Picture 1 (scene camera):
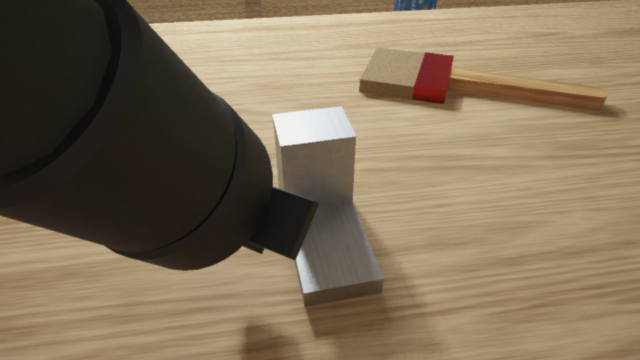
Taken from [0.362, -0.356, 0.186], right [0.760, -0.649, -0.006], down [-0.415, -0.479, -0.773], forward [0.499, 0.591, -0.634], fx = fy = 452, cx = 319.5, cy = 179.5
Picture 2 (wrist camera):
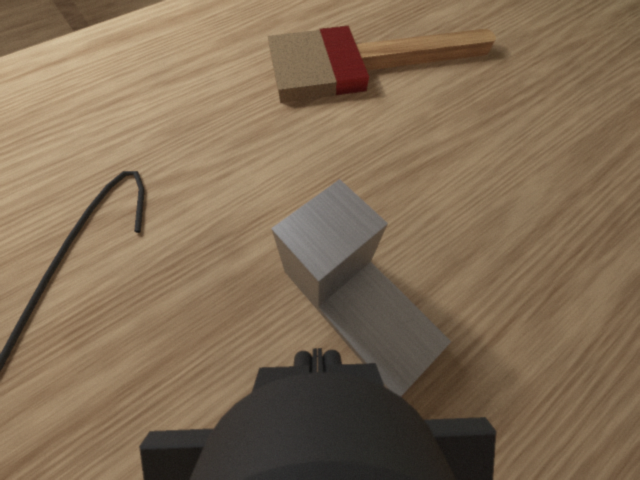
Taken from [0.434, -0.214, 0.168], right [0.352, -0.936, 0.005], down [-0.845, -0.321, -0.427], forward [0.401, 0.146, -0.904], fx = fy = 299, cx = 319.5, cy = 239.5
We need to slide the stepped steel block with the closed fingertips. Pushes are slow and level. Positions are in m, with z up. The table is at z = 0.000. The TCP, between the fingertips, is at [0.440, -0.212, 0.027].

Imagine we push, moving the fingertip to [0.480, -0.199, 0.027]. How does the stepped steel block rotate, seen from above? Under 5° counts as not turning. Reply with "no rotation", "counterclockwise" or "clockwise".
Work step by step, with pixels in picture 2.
The push goes from [317, 366] to [322, 274].
In picture 2, it goes mostly up.
The center of mass is at [342, 272]. Projected to the push's height, it's at [343, 268].
The push's line passes left of the center of mass.
Pushing up, left of the center of mass, turns it clockwise.
Answer: clockwise
